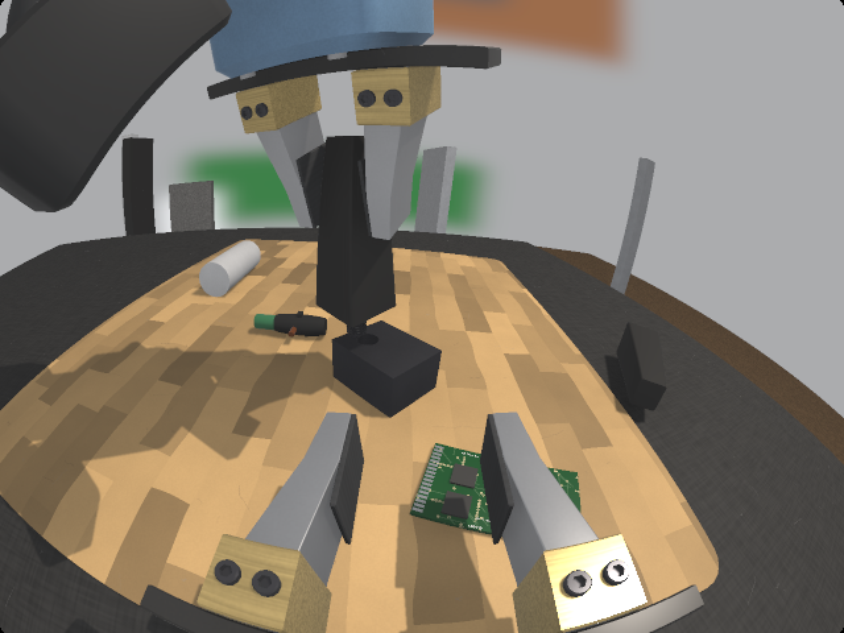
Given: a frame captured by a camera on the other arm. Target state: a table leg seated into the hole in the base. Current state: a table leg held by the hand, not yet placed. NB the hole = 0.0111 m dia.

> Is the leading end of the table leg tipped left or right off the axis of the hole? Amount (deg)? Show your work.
Leading end at (356, 331)
50 mm back along its center line: (354, 232)
If it were straight, that would be at (361, 229)
The difference has a component of 6.2 px left
At about 2.33 px/mm, that's 6.2 / 2.33 = 2.7 mm
Its tail end leans asin(2.7 / 50) = 3° that way, so its leading end points right
=> Right, 3°
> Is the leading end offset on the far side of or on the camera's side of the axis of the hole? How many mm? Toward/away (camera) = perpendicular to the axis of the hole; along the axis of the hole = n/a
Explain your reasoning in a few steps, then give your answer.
Leading end at (356, 331), hole at (367, 339)
Gap along the axis ≈ 3.4 mm
Pushed straight in, it lands at (356, 337)
Its miss has a component of 1.1 px away from the camera
Scale that way ≈ 1.0 px/mm
Offset = 1.1 / 1.0 = 1.1 mm
=> Far side, 1.1 mm
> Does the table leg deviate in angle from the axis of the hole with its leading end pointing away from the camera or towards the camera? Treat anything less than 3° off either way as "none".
Away
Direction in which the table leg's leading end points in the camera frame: [-0.08, 0.85, 0.52]
